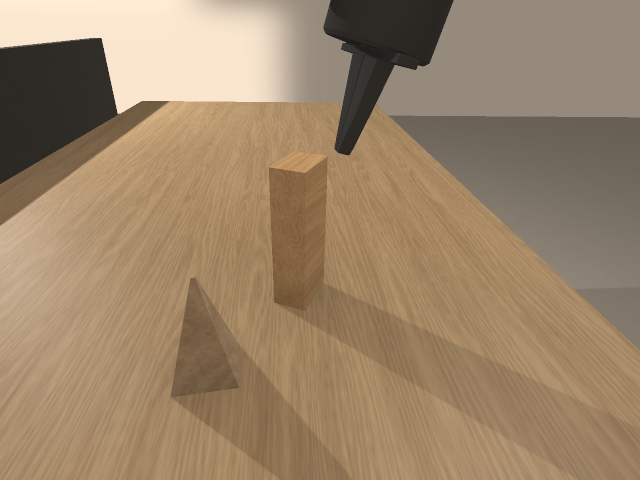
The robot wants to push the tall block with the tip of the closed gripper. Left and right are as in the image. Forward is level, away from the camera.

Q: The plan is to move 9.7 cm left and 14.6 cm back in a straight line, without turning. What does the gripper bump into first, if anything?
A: The tall block
